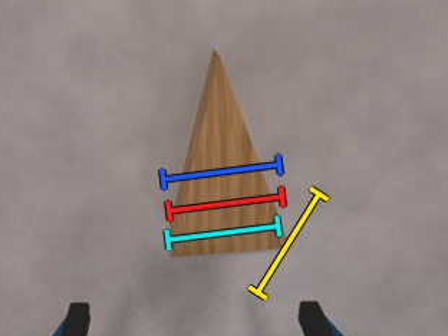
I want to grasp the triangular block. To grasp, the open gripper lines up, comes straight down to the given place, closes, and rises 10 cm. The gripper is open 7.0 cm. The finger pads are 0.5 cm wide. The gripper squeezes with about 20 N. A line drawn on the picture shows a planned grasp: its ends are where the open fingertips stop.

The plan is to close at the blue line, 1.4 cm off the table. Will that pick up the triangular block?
Yes.
